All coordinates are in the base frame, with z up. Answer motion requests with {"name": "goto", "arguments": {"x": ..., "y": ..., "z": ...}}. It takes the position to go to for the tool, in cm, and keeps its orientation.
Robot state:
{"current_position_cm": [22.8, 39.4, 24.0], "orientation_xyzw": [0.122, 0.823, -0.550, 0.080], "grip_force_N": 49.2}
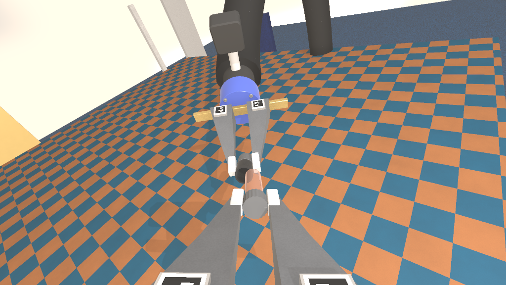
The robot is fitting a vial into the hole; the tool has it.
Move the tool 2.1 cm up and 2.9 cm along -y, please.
{"name": "goto", "arguments": {"x": 22.8, "y": 36.5, "z": 26.1}}
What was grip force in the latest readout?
49.2 N
